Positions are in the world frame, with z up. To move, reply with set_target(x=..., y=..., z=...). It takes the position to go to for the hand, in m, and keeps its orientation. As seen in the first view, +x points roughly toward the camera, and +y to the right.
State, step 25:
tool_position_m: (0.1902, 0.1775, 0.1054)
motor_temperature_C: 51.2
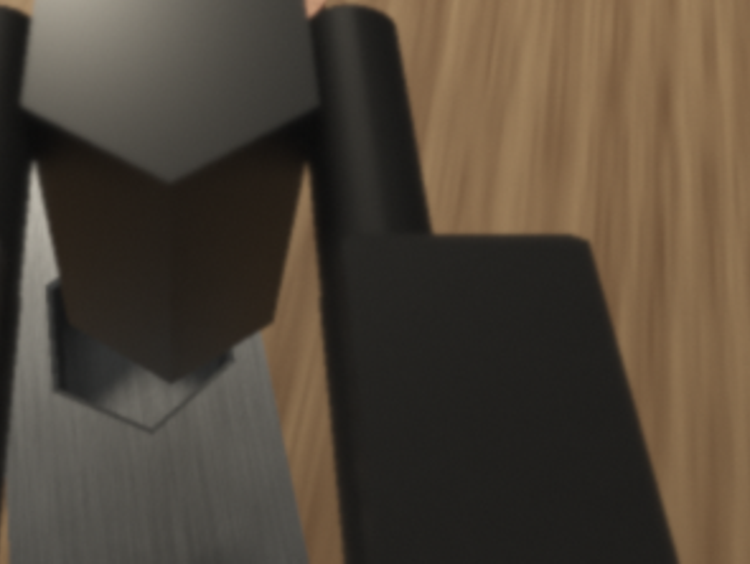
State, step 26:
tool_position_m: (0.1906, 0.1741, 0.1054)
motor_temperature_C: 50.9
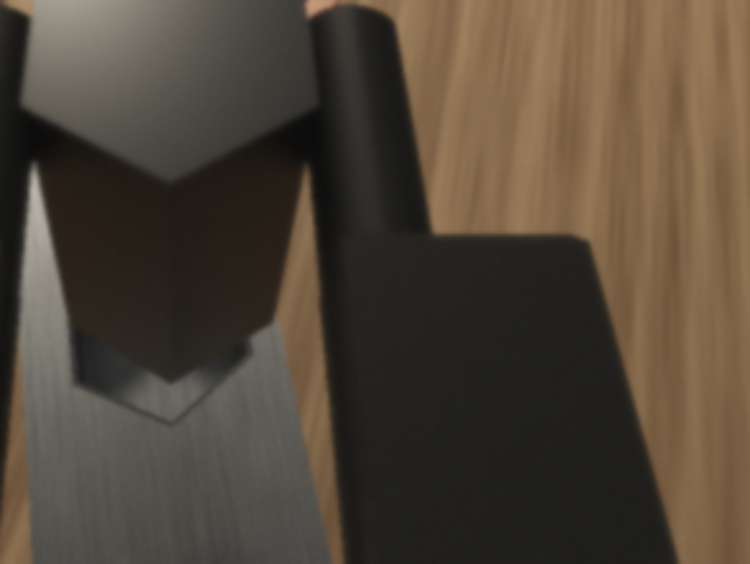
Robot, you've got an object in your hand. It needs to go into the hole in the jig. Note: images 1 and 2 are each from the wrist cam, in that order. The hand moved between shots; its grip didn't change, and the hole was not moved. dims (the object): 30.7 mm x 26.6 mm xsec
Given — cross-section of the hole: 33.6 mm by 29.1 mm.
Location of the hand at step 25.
(0.1902, 0.1775, 0.1054)
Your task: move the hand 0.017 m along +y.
set_target(x=0.1906, y=0.1911, z=0.1054)
